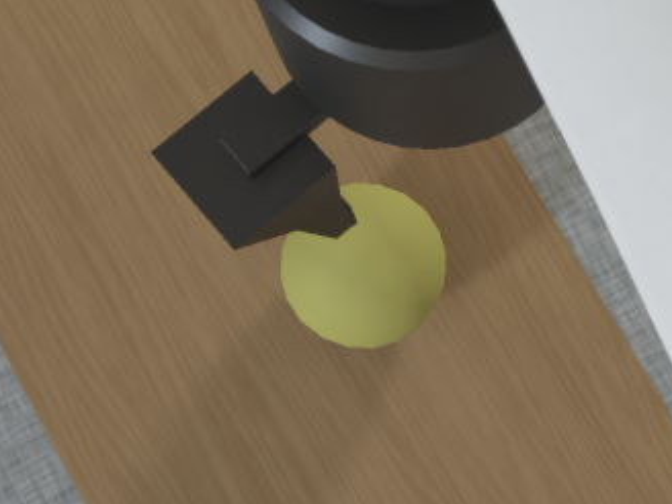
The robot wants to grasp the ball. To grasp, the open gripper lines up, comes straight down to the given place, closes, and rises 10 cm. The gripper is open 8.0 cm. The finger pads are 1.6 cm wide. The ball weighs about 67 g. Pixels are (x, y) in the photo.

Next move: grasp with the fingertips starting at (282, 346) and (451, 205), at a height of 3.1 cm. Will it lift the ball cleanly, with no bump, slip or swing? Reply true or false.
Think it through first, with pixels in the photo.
Way in: clear.
The fingers overlap it by 2.9 cm from their tips.
Width at the pads: 6.0 cm
Once gripped, the pads press on it about 10° from head-on.
Weight: about 67 g
Center of mass: (363, 265), 0.4 cm horizontally from the middle of where it's gripped
The pads can hold that.
Answer: true
